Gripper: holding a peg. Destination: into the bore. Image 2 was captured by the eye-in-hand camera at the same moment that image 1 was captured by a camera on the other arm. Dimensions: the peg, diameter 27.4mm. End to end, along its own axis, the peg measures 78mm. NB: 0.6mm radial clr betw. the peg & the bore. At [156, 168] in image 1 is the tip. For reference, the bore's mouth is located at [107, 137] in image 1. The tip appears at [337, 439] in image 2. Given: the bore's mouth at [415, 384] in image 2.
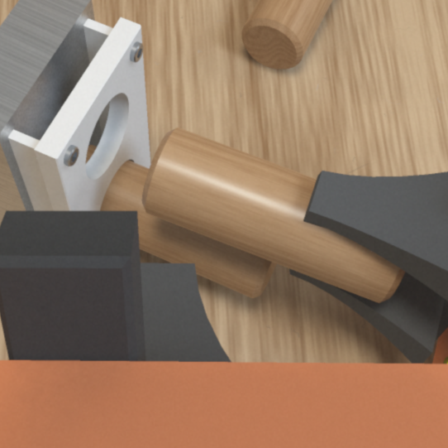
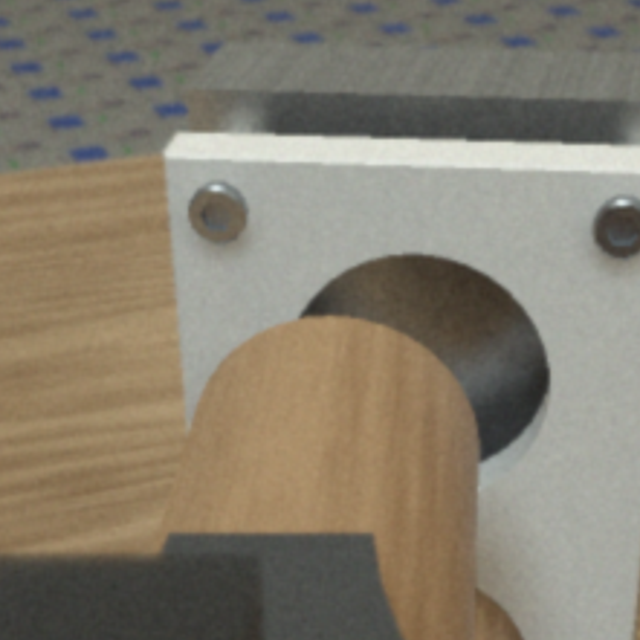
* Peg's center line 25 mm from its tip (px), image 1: [233, 197]
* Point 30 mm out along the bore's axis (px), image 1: [194, 172]
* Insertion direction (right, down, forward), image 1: [-0.90, -0.40, 0.17]
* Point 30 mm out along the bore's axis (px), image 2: [379, 523]
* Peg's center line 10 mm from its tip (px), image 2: [328, 494]
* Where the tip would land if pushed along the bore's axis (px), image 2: [365, 353]
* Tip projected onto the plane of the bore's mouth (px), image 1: [98, 144]
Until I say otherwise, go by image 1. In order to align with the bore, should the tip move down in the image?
No
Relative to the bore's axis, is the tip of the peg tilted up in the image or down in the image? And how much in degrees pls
2° down
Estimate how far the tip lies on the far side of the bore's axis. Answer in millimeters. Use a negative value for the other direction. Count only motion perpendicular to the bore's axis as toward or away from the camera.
-5
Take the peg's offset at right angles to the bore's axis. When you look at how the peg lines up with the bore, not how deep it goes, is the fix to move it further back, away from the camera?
Yes
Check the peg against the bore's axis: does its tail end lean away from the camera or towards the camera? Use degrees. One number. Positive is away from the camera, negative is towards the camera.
5
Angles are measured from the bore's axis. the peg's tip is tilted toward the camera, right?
yes
